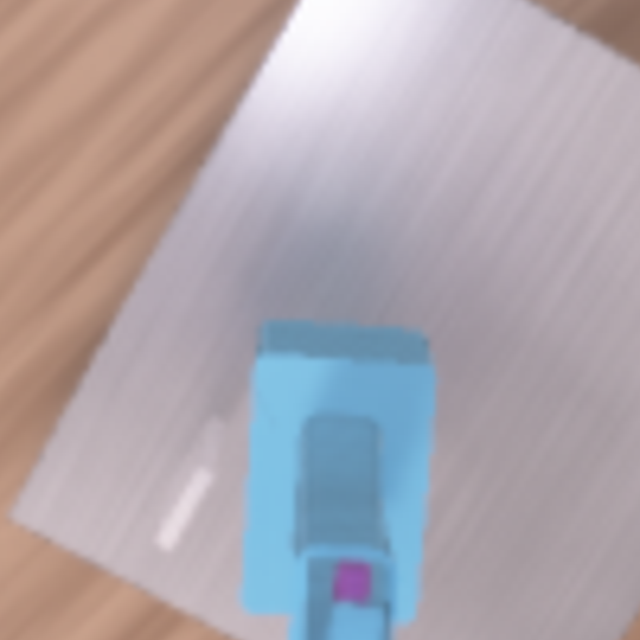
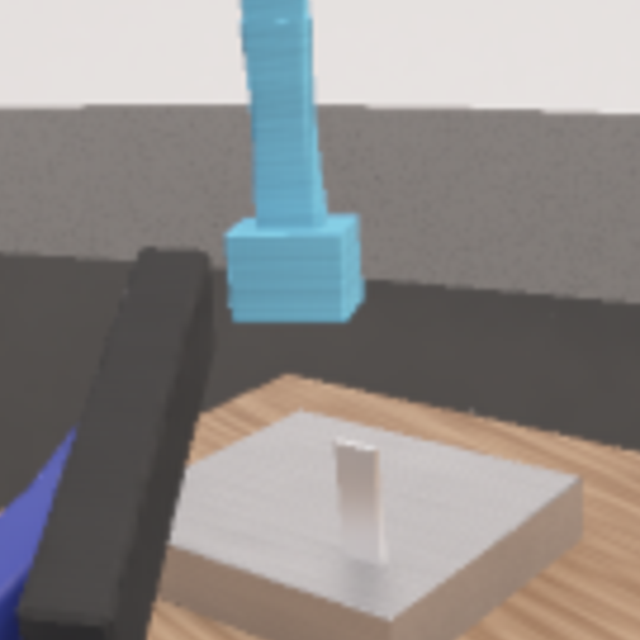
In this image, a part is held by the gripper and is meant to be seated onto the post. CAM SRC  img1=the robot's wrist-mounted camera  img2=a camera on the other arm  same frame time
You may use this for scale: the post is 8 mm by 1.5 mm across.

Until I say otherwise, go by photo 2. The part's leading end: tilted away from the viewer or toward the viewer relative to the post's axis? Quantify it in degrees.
0.0°
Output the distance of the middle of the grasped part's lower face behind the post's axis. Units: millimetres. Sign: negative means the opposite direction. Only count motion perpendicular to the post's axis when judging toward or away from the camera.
15.0
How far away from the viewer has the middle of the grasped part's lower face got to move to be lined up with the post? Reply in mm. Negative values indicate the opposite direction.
-15.0
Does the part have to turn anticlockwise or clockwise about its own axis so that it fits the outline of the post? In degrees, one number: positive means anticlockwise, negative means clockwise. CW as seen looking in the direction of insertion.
-26.2
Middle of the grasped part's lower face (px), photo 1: (336, 444)
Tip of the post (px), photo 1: (184, 509)
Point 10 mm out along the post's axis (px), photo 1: (177, 540)
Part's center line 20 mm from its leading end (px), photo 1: (337, 512)
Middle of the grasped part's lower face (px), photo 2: (298, 309)
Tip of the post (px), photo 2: (356, 444)
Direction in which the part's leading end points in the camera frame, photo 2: [0.05, 0.92, 0.38]
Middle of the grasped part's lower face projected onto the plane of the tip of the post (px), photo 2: (307, 414)
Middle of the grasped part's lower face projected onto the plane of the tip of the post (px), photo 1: (334, 393)
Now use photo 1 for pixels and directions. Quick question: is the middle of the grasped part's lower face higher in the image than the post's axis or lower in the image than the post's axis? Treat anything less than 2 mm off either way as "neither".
Higher
